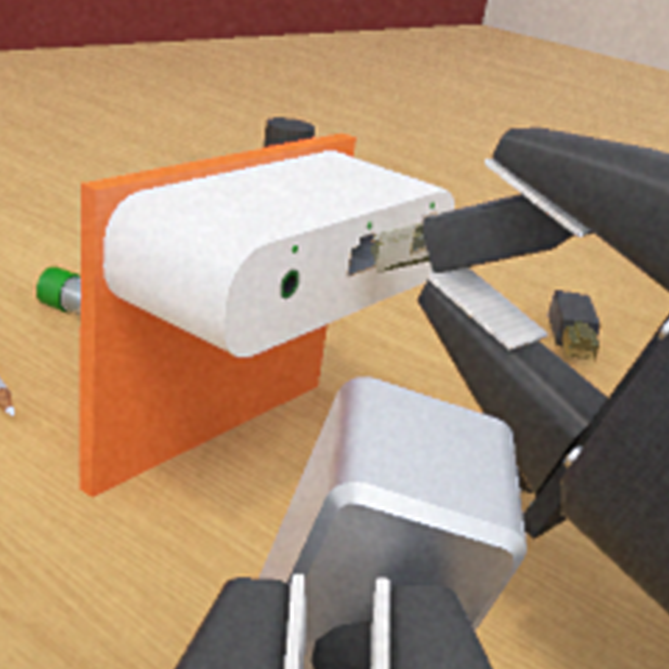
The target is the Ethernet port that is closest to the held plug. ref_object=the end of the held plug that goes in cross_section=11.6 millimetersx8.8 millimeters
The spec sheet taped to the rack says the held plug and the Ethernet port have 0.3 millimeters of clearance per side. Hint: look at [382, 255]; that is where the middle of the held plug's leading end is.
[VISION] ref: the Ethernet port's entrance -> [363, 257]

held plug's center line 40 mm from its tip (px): [537, 220]
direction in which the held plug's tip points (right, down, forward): [-0.86, 0.11, 0.51]
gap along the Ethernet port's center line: 5.3 mm
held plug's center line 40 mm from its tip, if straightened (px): [522, 311]
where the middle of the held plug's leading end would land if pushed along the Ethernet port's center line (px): [365, 248]
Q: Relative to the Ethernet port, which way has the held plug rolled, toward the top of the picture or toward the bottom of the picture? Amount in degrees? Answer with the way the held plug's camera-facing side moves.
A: Can't tell exactly from this view: probably between 10.0° up and 18.0° down. I'd look again from closer, or from another side.
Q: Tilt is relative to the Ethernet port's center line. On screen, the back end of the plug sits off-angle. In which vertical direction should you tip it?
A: Down
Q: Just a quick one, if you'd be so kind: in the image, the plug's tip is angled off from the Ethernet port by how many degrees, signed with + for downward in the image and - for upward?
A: +30.4°
